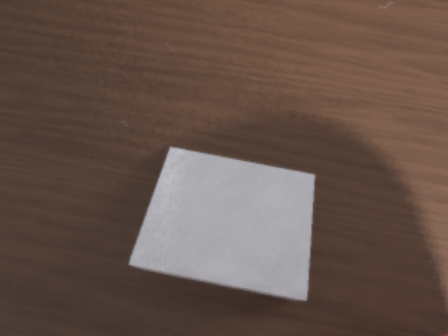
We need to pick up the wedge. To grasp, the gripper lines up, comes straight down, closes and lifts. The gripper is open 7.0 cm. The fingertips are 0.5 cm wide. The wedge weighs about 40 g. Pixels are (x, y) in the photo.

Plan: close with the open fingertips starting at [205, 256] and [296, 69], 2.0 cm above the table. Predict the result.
A finger hits the wedge on the way in.
